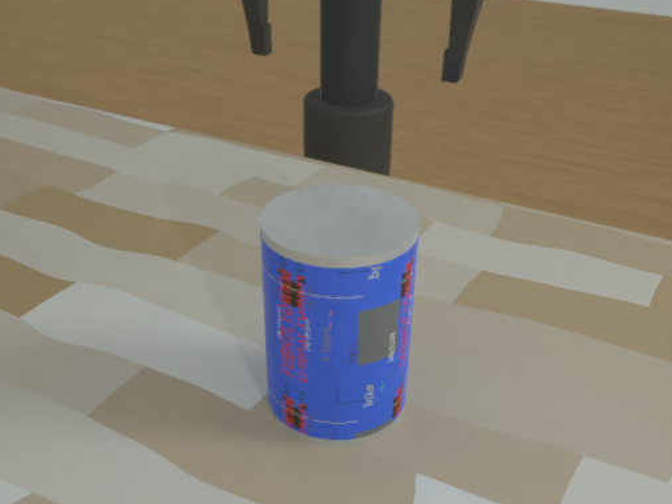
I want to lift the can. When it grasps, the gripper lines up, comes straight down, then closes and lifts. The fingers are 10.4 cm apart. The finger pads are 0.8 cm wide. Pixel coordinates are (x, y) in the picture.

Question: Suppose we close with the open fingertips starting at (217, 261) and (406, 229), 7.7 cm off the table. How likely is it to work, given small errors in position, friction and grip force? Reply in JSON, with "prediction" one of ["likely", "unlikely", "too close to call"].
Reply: {"prediction": "unlikely"}
